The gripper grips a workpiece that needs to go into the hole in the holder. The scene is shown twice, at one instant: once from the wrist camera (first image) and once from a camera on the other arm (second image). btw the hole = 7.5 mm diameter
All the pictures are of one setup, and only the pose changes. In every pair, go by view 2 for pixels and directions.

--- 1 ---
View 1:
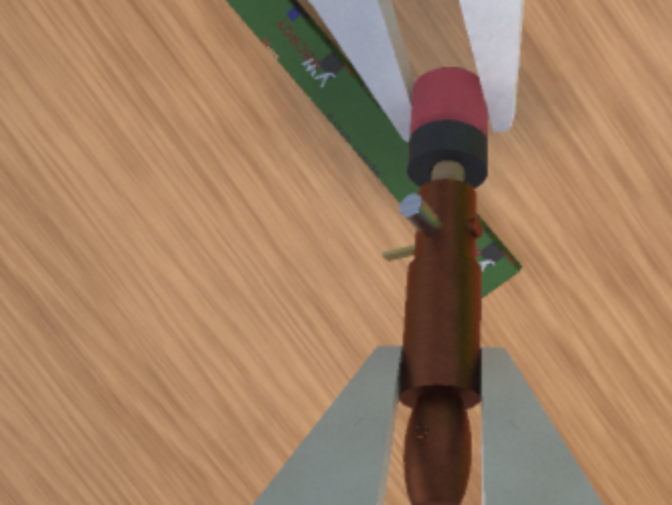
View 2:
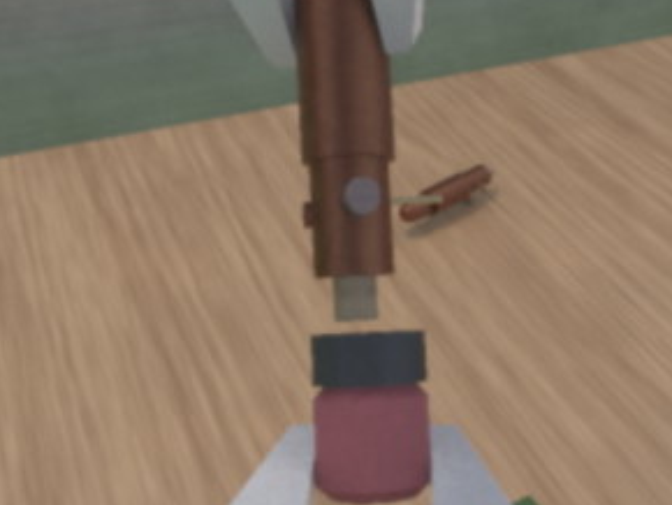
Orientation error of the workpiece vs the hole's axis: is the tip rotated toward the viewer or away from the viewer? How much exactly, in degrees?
away, 2°

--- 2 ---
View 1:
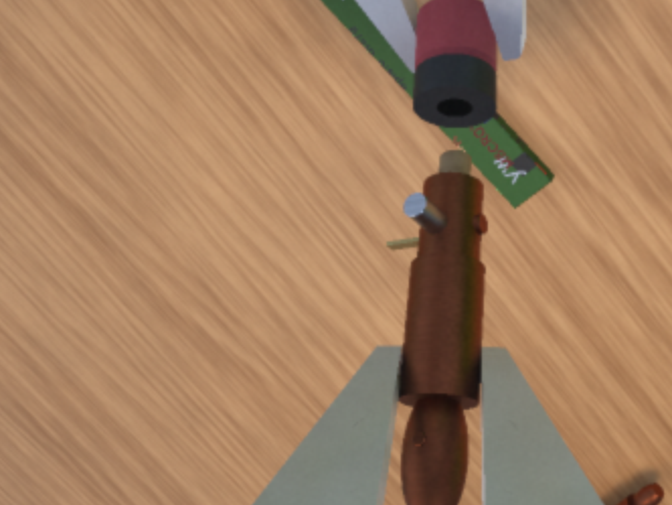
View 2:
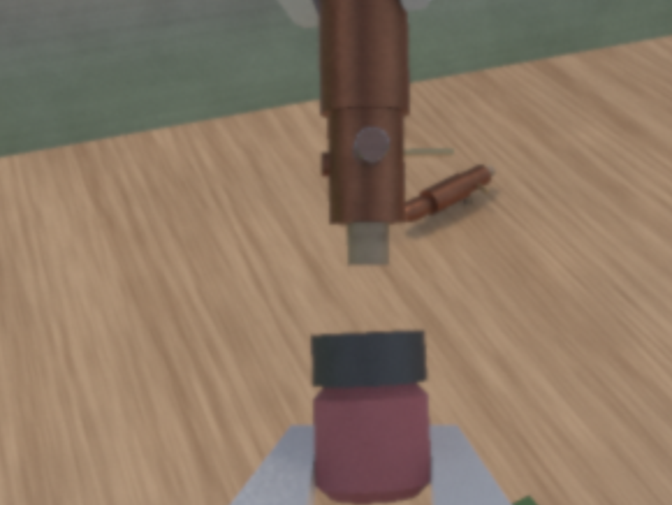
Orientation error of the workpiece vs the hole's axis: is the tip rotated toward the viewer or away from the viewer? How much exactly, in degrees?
away, 3°
